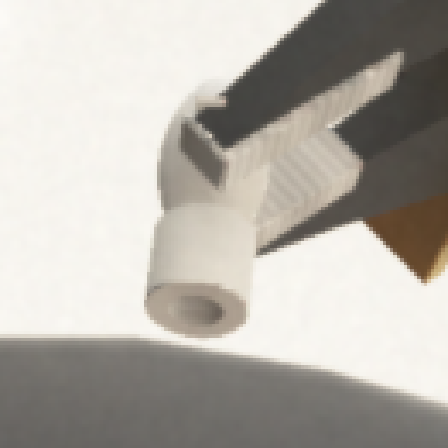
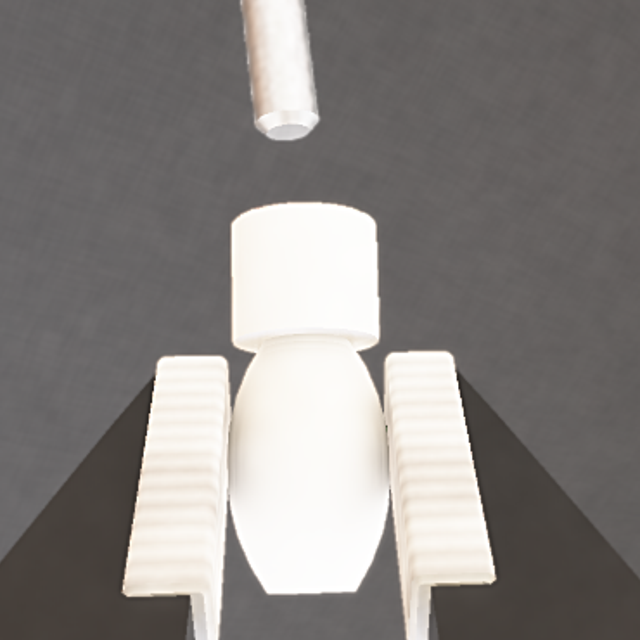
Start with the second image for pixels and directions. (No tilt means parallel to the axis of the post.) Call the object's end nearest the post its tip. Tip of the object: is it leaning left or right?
Right.
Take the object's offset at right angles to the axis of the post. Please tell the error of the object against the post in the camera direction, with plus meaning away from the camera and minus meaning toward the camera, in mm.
-5.3 mm
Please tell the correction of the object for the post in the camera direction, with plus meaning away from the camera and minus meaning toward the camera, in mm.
+5.3 mm
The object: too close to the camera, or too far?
Too close
